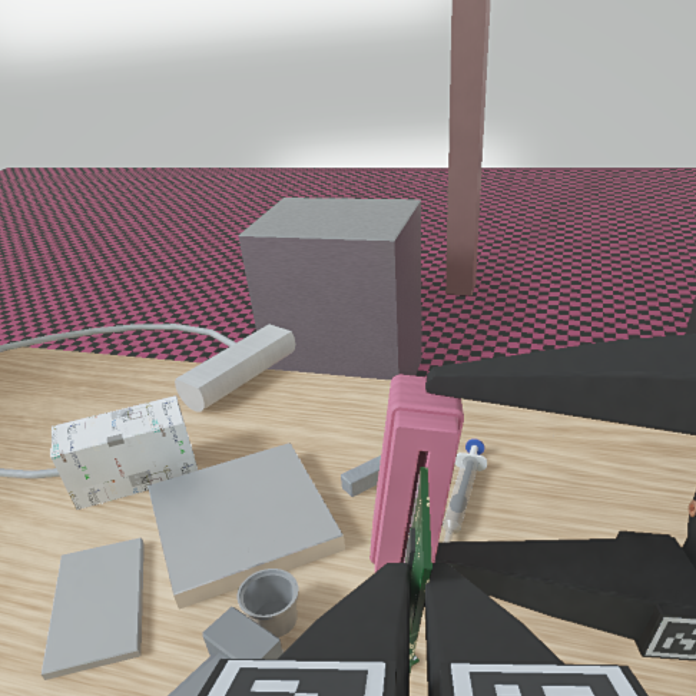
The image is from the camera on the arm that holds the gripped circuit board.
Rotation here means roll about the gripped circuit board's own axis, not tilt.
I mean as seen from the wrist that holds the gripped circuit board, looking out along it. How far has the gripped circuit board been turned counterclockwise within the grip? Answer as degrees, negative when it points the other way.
-9

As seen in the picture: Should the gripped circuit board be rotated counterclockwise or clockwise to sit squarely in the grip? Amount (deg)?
9° counterclockwise

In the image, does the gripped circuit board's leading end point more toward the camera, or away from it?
Away
